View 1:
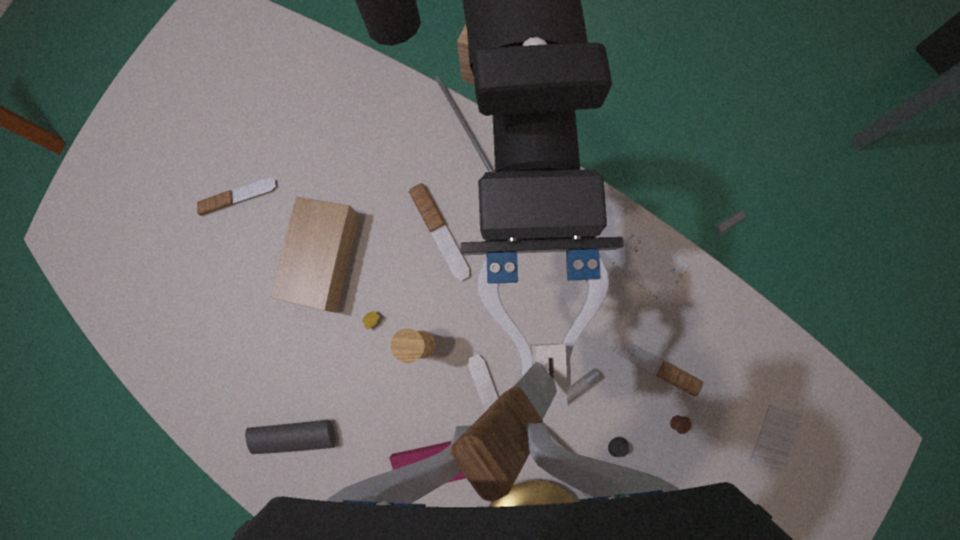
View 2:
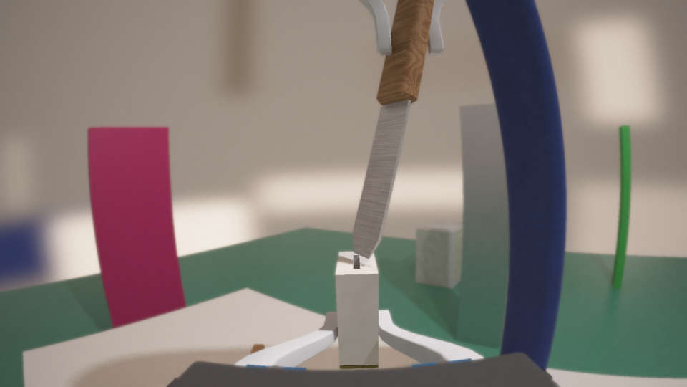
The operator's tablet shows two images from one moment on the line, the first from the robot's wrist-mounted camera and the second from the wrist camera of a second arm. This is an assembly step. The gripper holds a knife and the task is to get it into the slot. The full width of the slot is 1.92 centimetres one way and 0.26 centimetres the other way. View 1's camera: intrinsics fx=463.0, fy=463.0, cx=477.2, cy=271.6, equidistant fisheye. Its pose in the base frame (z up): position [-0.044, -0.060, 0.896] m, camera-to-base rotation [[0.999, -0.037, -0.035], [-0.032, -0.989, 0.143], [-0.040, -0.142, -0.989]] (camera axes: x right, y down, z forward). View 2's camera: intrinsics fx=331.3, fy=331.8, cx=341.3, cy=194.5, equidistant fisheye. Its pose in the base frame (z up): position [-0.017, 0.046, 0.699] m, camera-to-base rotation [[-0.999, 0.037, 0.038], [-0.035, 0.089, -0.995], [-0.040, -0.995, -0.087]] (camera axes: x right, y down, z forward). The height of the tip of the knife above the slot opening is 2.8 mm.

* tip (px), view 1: [548, 373]
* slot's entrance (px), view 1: [551, 376]
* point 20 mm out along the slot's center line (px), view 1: [556, 379]
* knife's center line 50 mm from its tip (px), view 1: [529, 401]
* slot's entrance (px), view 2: [356, 261]
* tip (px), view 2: [361, 255]
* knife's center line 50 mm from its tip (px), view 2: [389, 132]
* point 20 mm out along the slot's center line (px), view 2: [354, 212]
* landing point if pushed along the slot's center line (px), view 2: [361, 262]
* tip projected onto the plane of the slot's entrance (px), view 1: [547, 373]
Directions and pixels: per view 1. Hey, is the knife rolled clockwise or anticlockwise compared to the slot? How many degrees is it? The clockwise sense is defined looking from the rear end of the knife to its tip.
anticlockwise, 31.8 deg
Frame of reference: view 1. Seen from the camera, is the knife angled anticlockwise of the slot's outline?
Yes
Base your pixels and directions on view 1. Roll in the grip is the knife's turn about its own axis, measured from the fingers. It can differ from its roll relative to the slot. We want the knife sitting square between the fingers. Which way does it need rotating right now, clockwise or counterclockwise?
It needs rotating clockwise, by 32.9°.
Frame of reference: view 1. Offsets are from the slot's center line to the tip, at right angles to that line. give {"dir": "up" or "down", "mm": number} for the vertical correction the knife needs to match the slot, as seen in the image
{"dir": "down", "mm": 1.6}
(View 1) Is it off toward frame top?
Yes
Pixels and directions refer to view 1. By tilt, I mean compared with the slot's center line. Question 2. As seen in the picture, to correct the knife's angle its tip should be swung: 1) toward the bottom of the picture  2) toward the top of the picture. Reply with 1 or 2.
1
